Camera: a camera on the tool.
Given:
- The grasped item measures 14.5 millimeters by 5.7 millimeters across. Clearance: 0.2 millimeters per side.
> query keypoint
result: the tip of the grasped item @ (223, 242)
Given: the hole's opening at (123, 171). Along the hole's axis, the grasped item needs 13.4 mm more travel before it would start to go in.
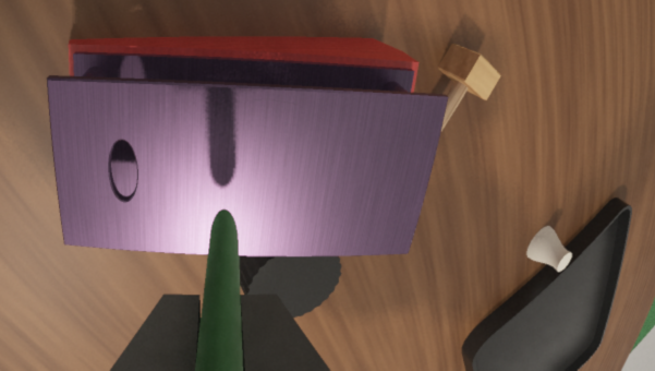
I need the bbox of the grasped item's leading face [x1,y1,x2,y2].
[212, 211, 235, 271]
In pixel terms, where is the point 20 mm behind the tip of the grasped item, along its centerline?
(222, 292)
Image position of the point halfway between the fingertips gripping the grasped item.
(220, 317)
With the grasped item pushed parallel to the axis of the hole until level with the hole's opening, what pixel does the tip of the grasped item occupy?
(222, 206)
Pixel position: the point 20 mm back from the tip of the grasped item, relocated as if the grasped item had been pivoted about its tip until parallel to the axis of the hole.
(226, 314)
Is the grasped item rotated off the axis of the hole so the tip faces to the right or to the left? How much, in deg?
4° right
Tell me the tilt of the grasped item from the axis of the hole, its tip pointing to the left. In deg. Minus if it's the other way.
-4
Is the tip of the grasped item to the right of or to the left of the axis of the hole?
Right
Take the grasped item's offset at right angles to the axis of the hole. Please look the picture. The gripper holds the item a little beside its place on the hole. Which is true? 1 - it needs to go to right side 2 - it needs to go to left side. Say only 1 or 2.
2
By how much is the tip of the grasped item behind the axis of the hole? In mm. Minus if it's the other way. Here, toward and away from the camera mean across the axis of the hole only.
4.7
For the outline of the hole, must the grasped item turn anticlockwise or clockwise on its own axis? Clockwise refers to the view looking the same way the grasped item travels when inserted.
Clockwise
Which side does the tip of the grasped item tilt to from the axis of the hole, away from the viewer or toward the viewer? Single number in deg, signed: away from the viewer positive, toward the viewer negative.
12
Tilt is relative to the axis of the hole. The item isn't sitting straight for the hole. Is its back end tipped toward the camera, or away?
Toward
